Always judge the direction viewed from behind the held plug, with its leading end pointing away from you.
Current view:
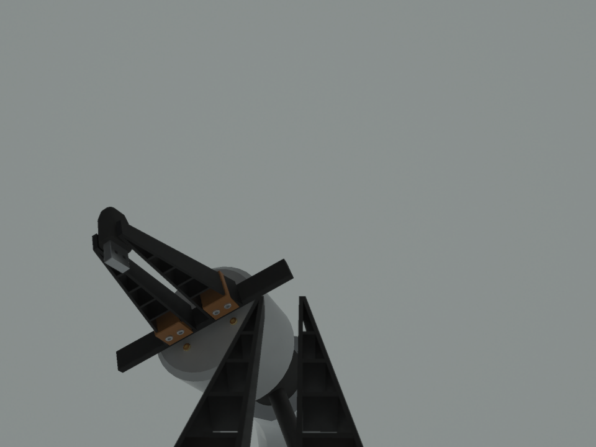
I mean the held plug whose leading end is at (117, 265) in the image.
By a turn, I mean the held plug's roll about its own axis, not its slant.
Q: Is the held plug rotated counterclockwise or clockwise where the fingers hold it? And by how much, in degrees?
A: clockwise, 7°
